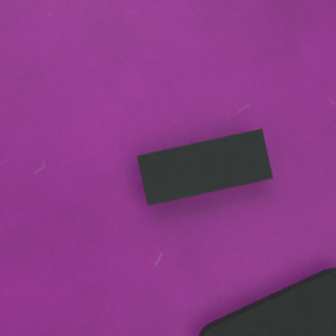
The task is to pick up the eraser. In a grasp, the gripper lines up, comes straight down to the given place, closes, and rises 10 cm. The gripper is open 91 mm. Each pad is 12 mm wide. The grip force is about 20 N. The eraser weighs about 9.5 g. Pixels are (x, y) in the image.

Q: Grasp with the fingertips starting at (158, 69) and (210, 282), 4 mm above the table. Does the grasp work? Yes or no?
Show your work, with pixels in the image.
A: Way in: clear.
The fingers overlap it by 7 mm from their tips.
Width at the pads: 19 mm
Once gripped, the pads press on it head-on.
Weight: about 9.5 g
Center of mass: (203, 168), 8 mm horizontally from the middle of where it's gripped
The pads can hold that.
Answer: Yes
